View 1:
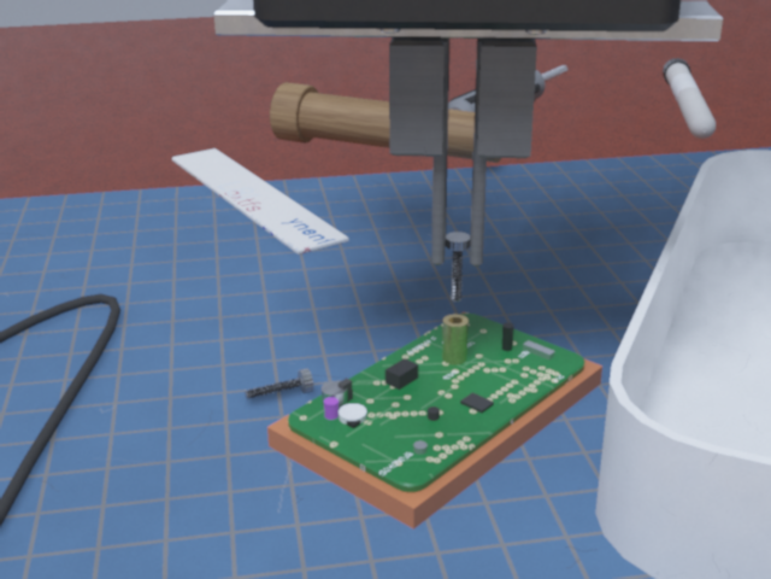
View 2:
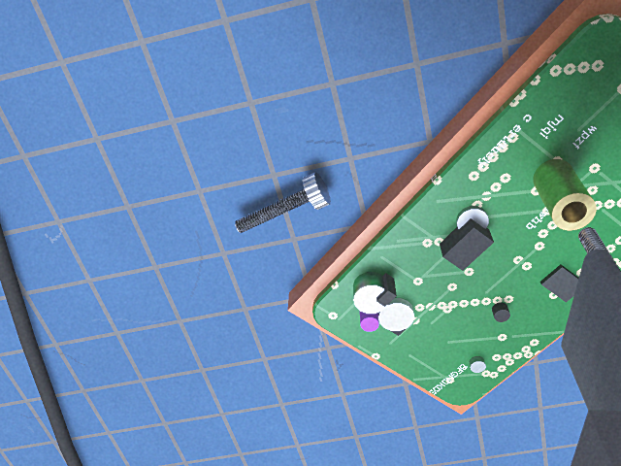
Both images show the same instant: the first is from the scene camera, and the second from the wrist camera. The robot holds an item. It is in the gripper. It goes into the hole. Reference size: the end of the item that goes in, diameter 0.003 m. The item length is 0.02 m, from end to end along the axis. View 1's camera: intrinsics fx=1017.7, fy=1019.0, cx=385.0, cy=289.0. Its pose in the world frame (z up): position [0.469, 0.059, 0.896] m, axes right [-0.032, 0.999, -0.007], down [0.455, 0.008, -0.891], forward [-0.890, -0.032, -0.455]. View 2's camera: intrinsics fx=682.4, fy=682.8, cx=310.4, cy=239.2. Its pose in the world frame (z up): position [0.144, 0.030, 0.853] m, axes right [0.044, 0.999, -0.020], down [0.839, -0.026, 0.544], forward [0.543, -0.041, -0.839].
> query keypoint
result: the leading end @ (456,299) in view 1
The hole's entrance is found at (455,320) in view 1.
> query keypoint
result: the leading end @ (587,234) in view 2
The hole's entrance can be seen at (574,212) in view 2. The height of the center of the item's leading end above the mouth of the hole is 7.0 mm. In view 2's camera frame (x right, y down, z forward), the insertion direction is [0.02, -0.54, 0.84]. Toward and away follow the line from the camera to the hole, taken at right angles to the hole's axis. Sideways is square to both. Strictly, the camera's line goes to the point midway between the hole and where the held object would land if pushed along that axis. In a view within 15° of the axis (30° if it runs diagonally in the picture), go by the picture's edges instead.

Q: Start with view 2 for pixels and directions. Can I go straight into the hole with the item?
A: Yes. It's lined up and straight, so slide it straight in.
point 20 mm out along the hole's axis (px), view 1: (457,258)
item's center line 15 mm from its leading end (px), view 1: (457,252)
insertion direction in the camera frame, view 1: [0.01, 0.89, 0.45]
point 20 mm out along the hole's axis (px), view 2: (615,281)
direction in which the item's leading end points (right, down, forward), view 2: [0.02, -0.54, 0.84]
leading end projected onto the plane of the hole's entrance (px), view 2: (574,212)
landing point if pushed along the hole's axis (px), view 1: (455,320)
